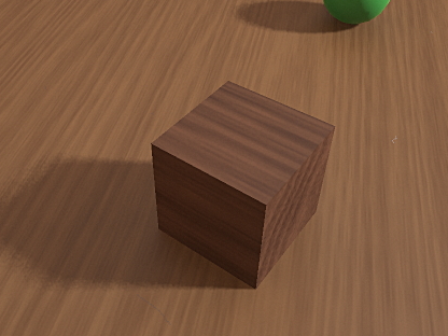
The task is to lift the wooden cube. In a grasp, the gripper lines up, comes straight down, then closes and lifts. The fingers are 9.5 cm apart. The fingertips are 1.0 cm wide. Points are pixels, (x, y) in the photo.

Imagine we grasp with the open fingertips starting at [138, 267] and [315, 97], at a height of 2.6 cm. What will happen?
It's held firmly, and lifts cleanly.
